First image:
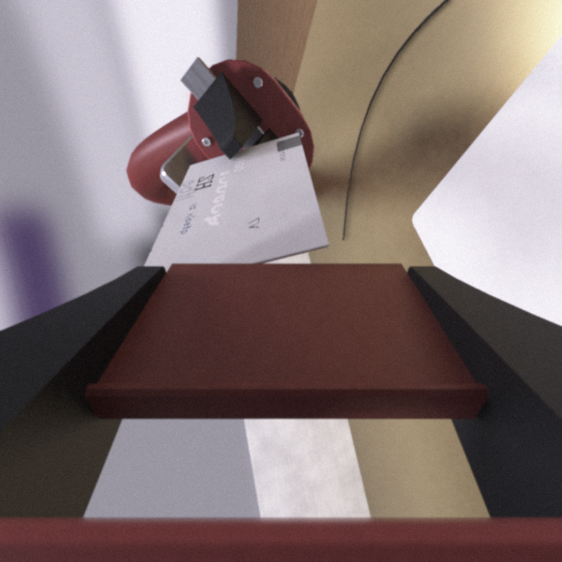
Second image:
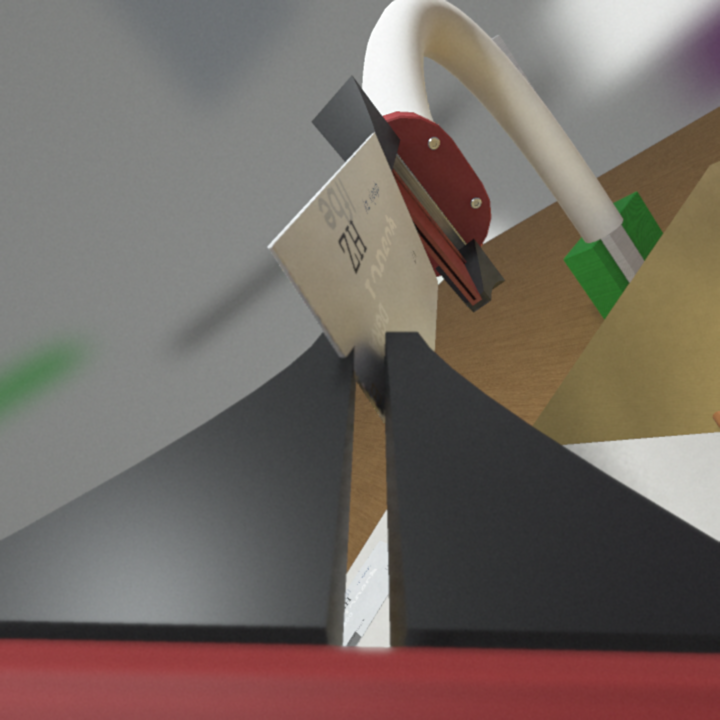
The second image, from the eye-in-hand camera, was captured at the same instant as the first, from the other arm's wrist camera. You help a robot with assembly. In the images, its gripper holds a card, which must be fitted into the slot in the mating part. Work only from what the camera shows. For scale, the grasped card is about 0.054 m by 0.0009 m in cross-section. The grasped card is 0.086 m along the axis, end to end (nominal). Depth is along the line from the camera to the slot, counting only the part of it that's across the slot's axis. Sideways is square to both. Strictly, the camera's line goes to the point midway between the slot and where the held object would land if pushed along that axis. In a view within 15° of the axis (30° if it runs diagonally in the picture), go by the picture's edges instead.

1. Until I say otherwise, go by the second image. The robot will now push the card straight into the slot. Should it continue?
Not yet. Tilt the card's rear end 10° right, pivoting on its tip. Turn it 15° counterclockwise, as seen from its rear end. Move the card 5 mm right and 15 mm away from the camera. Then slide it straight in.

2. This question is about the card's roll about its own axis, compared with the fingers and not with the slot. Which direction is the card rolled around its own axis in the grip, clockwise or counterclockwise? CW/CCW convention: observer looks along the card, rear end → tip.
Counterclockwise

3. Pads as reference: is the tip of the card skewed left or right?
Right

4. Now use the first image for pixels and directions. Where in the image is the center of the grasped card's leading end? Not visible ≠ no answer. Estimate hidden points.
(226, 271)

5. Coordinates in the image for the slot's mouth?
(286, 270)

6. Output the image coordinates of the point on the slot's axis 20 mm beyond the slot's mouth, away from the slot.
(286, 235)

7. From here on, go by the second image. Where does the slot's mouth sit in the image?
(433, 249)

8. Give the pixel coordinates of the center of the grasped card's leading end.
(408, 215)

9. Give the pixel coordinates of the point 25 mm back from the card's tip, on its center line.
(401, 244)

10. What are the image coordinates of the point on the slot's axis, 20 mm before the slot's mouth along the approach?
(441, 271)

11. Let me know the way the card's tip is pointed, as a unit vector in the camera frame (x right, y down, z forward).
[0.17, -0.62, 0.77]

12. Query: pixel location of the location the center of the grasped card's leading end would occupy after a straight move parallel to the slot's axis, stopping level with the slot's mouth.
(408, 214)

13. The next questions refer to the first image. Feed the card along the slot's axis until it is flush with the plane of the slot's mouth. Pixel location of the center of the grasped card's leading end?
(225, 273)
